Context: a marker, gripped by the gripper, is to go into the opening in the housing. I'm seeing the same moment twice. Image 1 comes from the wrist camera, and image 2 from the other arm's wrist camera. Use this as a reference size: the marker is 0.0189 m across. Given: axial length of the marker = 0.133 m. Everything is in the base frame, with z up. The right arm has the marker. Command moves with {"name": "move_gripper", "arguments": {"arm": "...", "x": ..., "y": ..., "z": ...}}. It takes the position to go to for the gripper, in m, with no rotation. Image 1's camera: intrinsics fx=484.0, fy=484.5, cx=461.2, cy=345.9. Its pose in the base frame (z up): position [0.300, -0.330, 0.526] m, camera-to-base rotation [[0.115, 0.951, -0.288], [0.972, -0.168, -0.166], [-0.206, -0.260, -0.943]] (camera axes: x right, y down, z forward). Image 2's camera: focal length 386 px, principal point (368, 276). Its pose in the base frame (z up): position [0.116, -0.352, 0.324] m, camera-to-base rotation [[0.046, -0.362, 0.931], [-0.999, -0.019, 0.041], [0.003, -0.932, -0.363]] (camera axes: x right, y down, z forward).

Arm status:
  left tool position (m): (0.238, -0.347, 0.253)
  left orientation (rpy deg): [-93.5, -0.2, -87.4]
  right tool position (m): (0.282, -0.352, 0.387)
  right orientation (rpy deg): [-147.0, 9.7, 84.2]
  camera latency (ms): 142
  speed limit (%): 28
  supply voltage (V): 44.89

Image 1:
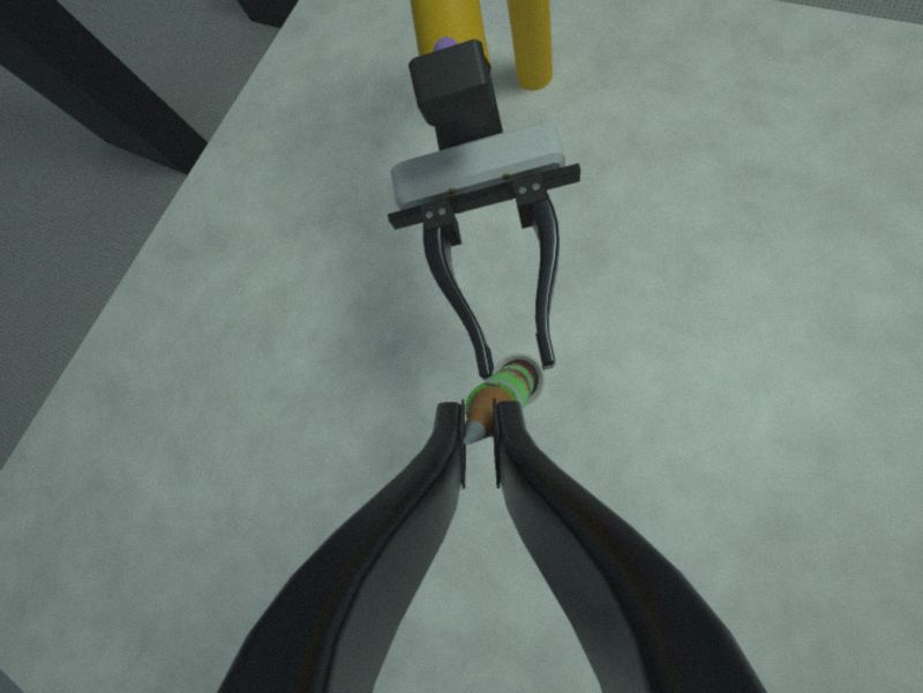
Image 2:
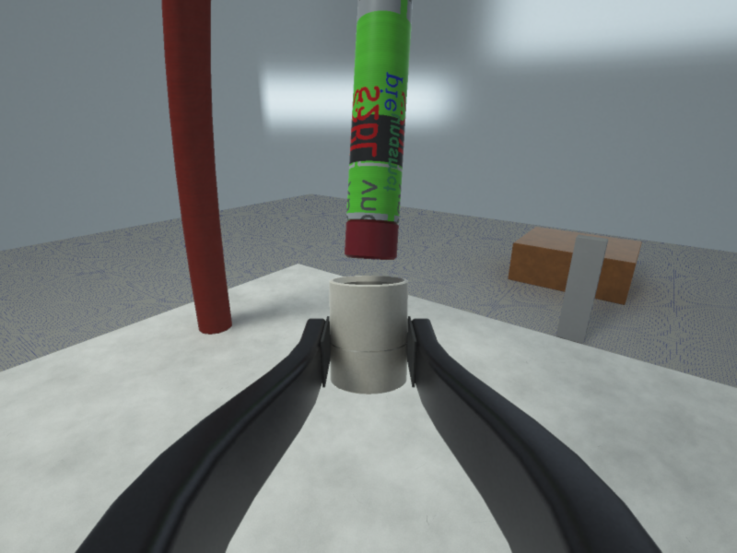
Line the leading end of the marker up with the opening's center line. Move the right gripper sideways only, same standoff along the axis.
{"name": "move_gripper", "arguments": {"arm": "right", "x": 0.282, "y": -0.351, "z": 0.387}}

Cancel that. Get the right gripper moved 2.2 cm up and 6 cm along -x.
{"name": "move_gripper", "arguments": {"arm": "right", "x": 0.222, "y": -0.352, "z": 0.409}}
